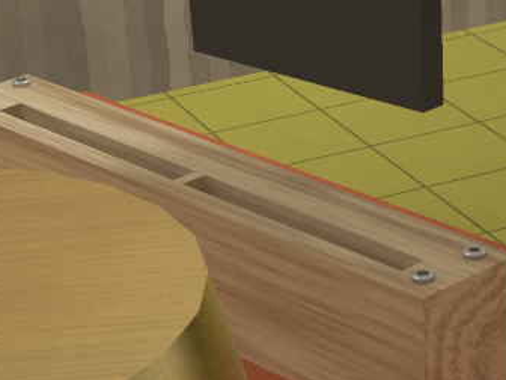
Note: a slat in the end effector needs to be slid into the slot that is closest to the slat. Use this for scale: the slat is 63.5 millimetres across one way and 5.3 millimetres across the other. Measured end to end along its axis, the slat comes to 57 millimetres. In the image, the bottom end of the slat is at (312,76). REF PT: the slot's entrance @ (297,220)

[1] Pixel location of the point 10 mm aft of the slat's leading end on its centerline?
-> (308,24)
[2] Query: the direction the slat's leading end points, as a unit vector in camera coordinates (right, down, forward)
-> [0.08, 0.84, 0.53]
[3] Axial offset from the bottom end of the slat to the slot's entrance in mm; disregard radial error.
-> 27 mm
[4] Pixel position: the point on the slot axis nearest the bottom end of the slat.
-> (289,85)
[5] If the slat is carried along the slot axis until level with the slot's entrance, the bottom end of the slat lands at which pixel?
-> (318,211)
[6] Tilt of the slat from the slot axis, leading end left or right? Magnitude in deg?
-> 0 degrees
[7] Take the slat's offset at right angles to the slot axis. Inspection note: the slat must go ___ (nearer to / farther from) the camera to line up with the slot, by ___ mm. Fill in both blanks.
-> Nearer to, 4 mm
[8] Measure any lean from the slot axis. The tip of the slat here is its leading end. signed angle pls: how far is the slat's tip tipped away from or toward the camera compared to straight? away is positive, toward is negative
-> -2°
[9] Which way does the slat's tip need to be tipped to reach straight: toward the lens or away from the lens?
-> Away from the lens, by 2°.
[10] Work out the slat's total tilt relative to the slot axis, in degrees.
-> 2
